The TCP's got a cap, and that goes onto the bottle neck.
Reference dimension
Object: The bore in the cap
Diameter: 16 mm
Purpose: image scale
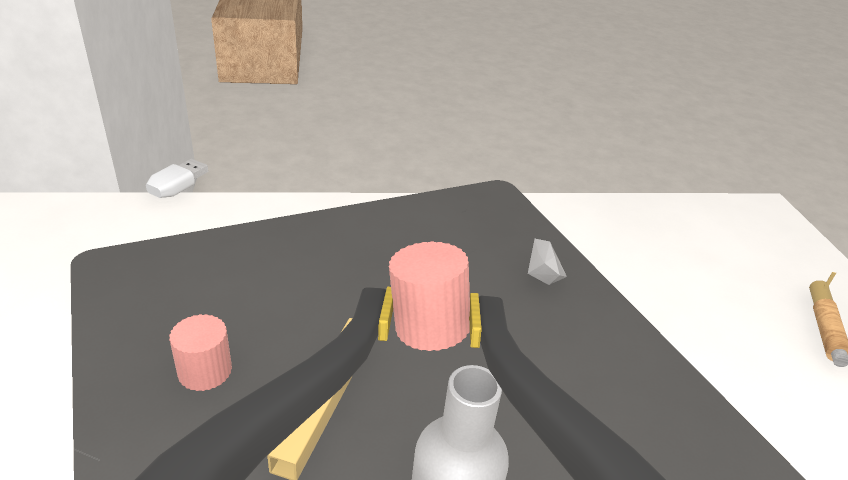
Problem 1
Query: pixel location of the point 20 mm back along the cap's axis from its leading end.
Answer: (428, 262)

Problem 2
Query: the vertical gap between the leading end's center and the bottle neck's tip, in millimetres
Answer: 12 mm

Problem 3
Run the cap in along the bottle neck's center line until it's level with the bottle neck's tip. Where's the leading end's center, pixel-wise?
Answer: (429, 358)

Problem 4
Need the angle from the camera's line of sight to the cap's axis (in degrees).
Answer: 52 deg

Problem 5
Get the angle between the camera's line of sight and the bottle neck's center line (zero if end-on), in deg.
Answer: 42 deg

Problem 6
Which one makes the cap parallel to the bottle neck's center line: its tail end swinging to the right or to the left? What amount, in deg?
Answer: Right, 9 deg

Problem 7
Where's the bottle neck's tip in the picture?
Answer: (475, 384)

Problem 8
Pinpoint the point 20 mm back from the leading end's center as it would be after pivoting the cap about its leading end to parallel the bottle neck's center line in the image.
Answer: (440, 267)

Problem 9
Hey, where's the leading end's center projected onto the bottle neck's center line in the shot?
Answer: (481, 352)

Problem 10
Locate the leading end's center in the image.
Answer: (433, 326)

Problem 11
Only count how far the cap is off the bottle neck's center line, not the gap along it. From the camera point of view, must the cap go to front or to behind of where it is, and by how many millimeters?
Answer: To front, 6 mm

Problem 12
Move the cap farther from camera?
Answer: No

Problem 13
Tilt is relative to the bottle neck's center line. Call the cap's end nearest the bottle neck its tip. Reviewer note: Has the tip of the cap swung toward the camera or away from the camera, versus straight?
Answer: The tip has swung 5° toward the camera.

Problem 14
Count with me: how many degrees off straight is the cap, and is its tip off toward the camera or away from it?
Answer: 5 degrees, toward the camera.
